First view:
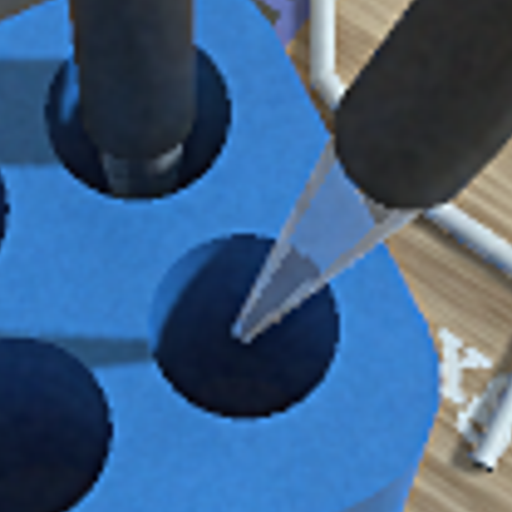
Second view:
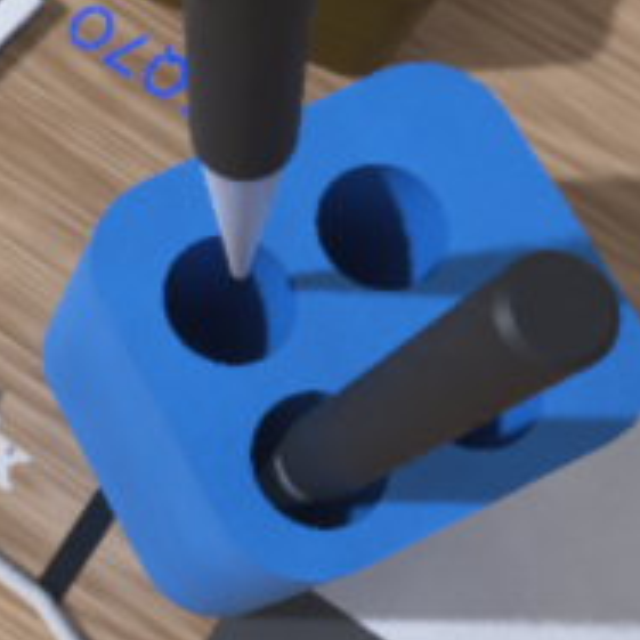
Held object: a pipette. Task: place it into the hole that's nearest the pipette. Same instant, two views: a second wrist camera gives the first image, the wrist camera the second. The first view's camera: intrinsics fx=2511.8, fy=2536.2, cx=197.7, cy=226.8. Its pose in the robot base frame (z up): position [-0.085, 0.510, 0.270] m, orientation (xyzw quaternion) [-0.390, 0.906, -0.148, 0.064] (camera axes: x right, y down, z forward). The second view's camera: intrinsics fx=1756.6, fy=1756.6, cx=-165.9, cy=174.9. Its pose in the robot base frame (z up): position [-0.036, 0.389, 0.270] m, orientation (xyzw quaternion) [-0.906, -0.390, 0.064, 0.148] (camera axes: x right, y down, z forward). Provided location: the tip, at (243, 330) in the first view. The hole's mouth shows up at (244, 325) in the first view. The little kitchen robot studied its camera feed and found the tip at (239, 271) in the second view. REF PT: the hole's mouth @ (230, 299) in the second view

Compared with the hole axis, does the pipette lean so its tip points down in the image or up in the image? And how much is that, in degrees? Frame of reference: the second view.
down, 1°

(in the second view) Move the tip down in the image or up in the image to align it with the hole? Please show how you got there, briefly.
Tip at (239, 271), hole at (230, 299)
Gap along the axis ≈ 5.8 mm
Pushed straight in, it lands at (229, 283)
Its miss has a component of 16.2 px up in the image
Scale that way ≈ 7.69 px/mm
Offset = 16.2 / 7.69 = 2.1 mm
Answer: down

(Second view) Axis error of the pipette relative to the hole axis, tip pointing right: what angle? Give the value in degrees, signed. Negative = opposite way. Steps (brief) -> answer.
Tip at (239, 271)
50 mm back along its center line: (243, 130)
If it were straight, that would be at (353, 133)
The difference has a component of 105.8 px left
At about 10.33 px/mm, that's 105.8 / 10.33 = 10.2 mm
Its tail end leans asin(10.2 / 50) = 12° that way, so its tip points right
Answer: +12
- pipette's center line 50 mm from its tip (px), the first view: (406, 137)
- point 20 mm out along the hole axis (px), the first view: (248, 256)
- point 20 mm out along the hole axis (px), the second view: (267, 256)
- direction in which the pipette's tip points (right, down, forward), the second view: [0.20, 0.32, 0.92]
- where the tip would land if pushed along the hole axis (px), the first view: (242, 348)
